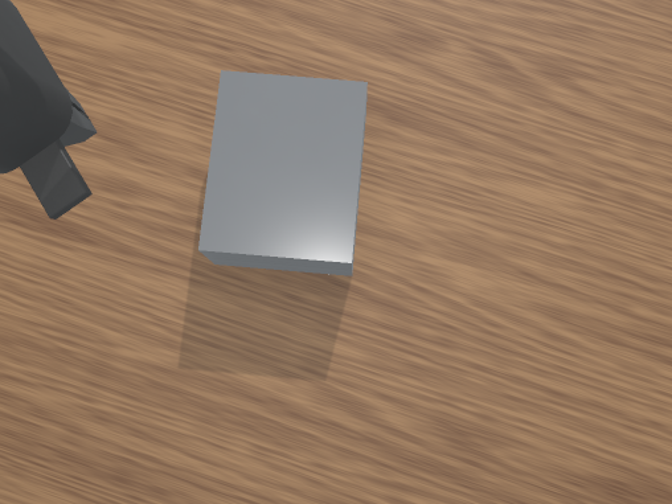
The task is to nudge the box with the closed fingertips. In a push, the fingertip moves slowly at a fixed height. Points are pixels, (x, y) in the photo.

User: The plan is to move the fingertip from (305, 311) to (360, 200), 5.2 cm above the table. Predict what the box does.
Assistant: It slides, and turns counterclockwise by about 30° (seen from above).
